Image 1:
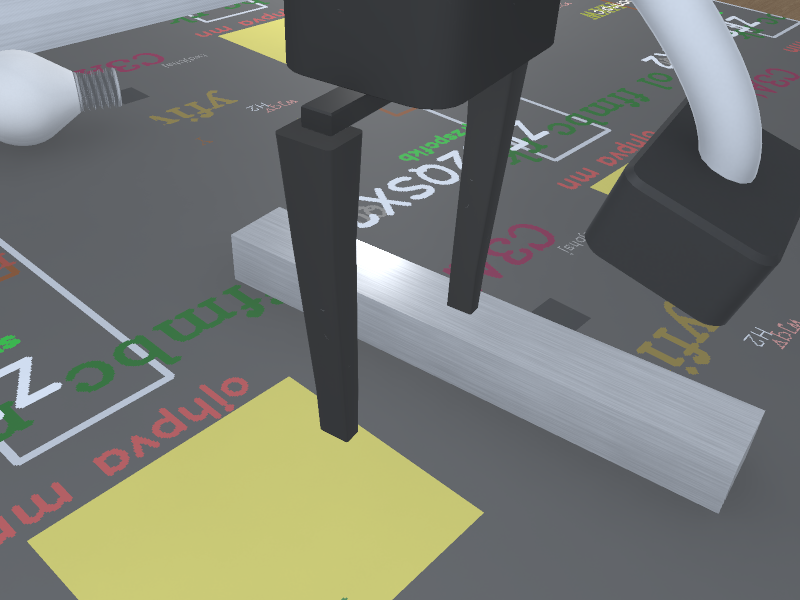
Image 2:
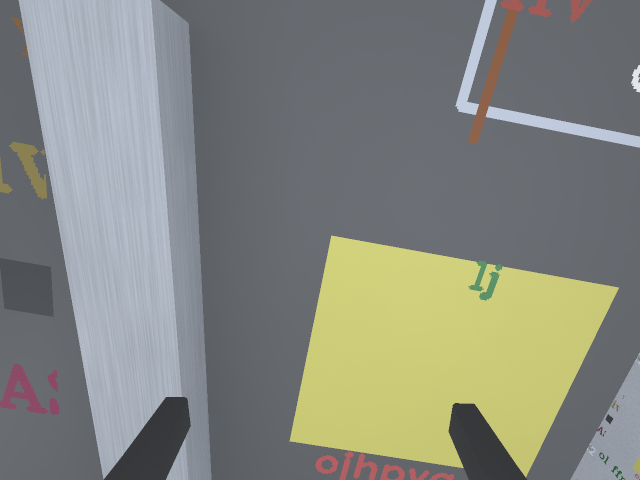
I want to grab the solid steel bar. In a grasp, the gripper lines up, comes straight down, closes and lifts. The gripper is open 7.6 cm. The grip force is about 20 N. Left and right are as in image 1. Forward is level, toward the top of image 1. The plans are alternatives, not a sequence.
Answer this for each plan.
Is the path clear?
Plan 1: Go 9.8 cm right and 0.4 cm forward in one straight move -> Yes.
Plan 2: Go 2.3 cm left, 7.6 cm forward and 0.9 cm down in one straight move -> Yes.
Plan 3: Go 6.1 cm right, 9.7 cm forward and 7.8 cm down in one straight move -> No.
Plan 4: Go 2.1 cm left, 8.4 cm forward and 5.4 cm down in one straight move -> No.
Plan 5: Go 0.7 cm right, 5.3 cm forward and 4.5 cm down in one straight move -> No.
